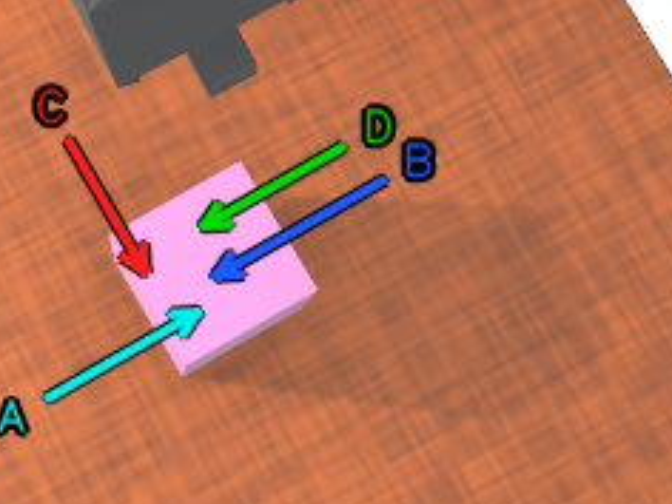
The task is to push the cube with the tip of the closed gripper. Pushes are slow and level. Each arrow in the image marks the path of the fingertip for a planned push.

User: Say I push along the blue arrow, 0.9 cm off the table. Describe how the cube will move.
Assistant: It slides along with almost no turn.
